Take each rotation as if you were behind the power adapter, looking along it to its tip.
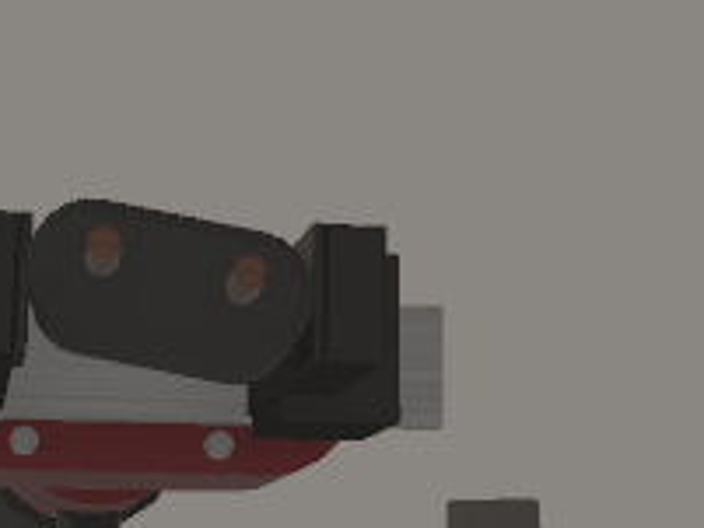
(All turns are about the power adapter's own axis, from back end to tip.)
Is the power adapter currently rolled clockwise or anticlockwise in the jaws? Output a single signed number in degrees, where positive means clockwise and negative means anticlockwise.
-9.8
